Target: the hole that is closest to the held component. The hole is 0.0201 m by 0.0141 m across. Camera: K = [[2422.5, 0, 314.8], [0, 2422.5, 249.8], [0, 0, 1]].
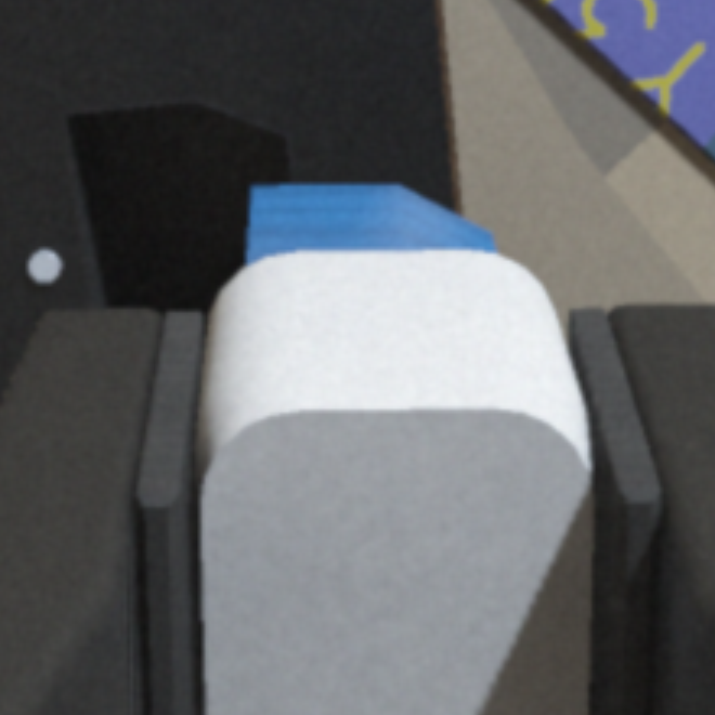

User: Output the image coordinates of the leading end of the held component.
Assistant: [372, 345]
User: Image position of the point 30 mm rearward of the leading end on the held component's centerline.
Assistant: [390, 558]
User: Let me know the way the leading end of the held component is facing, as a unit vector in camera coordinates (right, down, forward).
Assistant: [0.00, -0.30, 0.96]
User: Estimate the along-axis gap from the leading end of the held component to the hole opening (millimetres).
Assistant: 18 mm
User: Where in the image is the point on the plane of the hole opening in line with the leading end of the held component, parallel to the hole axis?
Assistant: [366, 250]
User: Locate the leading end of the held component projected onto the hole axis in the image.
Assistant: [177, 345]
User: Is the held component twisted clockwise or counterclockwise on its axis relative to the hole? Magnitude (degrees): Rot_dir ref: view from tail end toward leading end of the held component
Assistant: clockwise, 6 degrees
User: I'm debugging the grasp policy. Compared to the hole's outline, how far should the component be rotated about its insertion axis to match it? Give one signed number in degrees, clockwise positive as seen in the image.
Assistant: -6°
